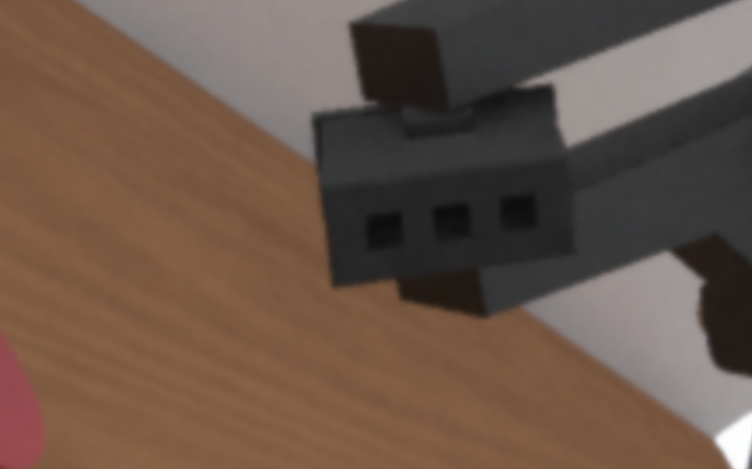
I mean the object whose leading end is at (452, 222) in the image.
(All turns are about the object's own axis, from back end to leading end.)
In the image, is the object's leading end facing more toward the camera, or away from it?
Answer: toward
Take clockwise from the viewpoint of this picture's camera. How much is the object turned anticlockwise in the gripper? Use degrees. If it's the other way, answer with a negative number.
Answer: -4
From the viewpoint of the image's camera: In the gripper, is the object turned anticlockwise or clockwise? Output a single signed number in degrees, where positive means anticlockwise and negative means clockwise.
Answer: -4
